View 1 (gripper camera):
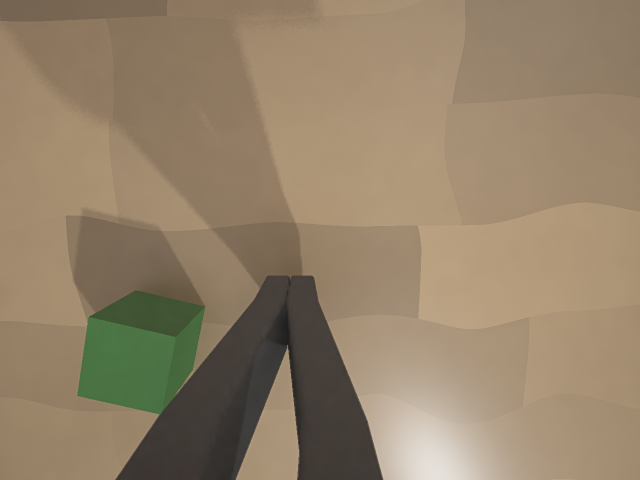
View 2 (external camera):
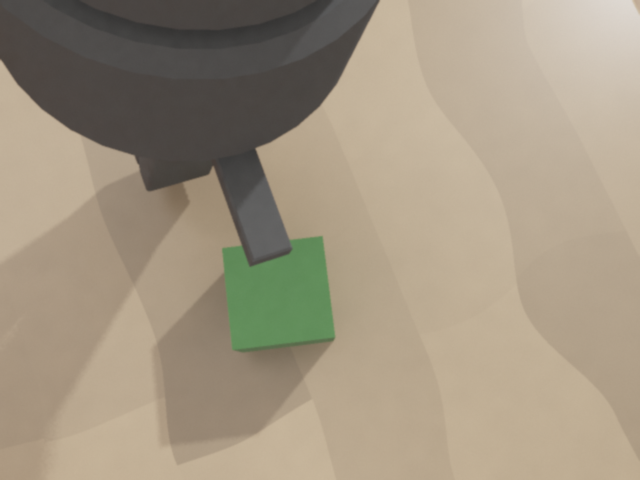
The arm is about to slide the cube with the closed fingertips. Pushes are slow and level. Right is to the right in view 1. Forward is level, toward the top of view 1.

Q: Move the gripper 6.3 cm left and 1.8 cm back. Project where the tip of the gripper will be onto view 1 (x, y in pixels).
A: (143, 341)

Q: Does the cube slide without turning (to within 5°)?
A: No

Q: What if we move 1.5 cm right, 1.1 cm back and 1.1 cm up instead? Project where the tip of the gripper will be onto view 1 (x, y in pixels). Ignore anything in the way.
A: (326, 337)

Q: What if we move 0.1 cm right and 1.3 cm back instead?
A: (293, 331)
